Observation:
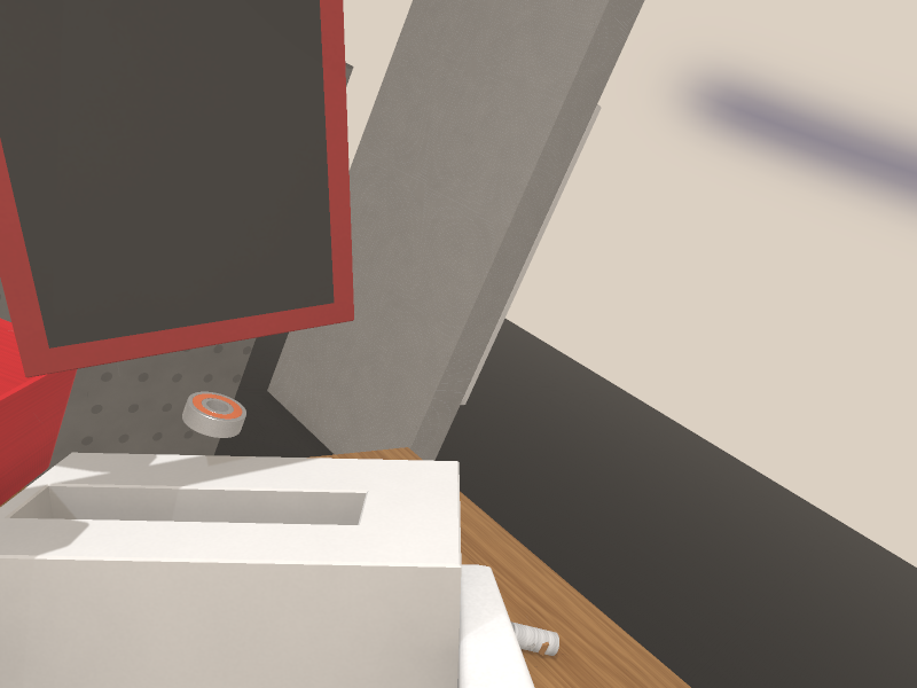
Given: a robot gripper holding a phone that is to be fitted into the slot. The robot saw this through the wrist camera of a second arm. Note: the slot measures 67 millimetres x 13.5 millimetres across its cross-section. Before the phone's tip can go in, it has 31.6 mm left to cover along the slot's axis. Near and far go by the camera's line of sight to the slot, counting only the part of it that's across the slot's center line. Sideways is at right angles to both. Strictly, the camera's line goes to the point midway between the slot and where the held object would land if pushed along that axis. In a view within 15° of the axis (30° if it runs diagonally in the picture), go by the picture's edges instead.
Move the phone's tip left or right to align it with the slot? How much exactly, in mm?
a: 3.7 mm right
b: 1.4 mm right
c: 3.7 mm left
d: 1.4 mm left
c
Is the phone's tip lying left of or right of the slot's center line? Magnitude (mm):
Right, 3.7 mm
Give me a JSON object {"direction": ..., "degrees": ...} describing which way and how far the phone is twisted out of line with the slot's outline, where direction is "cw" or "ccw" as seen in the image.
{"direction": "ccw", "degrees": 30}
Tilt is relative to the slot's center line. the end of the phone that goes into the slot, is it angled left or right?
right
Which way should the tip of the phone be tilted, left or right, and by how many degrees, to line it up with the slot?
Left, 3 degrees
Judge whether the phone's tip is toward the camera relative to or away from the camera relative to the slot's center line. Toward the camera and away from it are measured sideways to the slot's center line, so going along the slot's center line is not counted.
Away
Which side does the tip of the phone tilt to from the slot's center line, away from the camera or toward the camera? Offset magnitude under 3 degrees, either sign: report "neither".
Away
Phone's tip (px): [203, 338]
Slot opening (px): [196, 503]
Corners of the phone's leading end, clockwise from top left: [25, 359], [339, 308], [354, 321], [25, 378]
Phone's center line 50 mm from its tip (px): [168, 76]
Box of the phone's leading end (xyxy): [25, 308, 354, 378]
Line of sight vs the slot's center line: 63 degrees
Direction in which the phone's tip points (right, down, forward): [-0.03, 0.92, 0.40]
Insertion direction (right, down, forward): [-0.03, 0.96, 0.26]
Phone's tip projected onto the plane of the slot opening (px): [213, 479]
